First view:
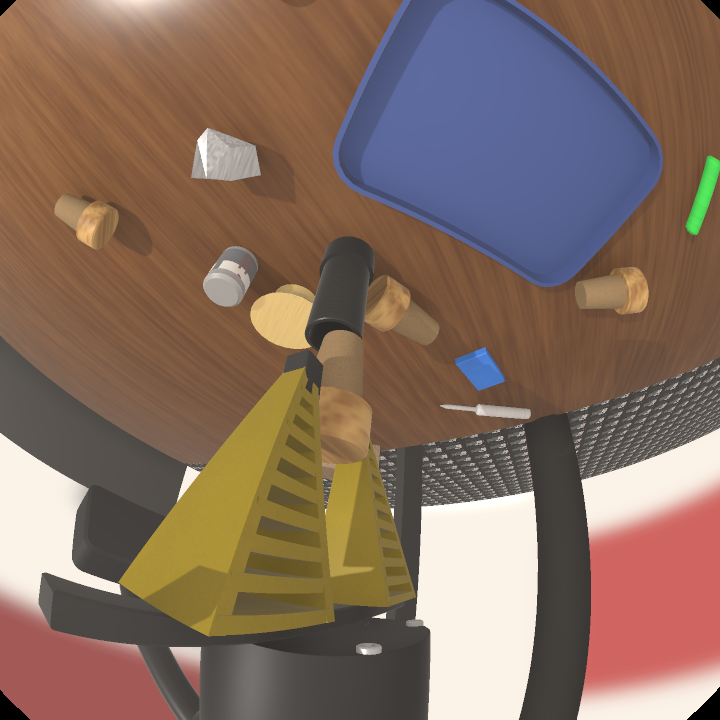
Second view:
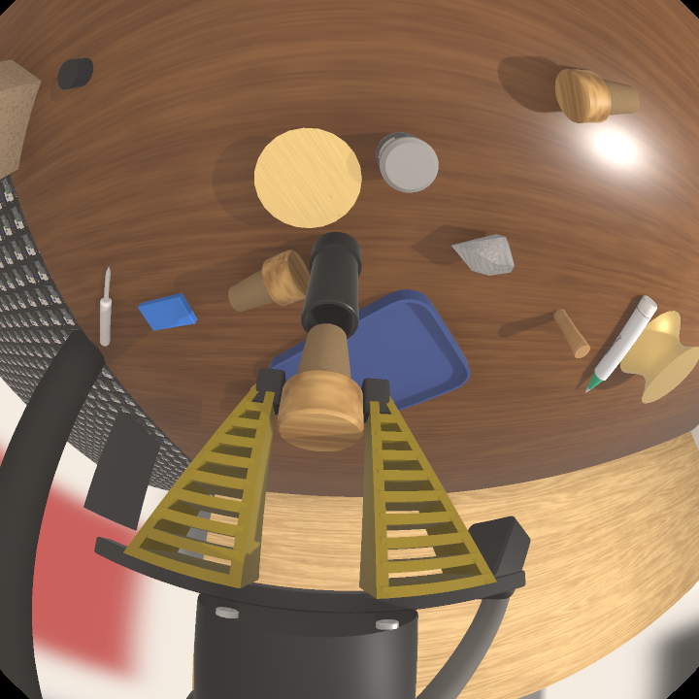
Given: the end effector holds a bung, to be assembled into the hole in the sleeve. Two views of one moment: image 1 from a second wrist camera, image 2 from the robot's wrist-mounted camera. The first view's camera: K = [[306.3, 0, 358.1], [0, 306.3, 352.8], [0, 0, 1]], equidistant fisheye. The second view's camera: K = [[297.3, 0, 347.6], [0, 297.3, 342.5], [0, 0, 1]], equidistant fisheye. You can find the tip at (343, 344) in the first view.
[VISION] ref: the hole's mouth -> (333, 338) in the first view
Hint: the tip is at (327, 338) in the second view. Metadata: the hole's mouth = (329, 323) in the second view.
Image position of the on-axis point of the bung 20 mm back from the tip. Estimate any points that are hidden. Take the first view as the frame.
(335, 386)

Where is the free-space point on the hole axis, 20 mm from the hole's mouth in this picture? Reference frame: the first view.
(325, 378)

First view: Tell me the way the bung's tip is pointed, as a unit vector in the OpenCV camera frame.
[0.11, -0.77, 0.62]

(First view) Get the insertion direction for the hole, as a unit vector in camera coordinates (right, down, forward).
[0.09, -0.77, 0.63]

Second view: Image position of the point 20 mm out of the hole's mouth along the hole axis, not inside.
(326, 359)

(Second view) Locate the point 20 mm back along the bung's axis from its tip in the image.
(324, 375)

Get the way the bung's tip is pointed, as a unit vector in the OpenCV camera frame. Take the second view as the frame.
[0.01, -0.70, 0.71]

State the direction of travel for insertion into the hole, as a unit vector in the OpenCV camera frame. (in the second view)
[0.02, -0.71, 0.70]

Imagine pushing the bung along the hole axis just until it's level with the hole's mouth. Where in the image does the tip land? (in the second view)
(327, 331)

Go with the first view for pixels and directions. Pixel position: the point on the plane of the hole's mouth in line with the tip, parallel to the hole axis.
(344, 336)

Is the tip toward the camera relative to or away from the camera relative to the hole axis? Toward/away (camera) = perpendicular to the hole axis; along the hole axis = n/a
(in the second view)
away

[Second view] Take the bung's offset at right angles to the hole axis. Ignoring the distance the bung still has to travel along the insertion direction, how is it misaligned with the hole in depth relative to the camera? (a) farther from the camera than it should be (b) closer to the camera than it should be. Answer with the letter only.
a
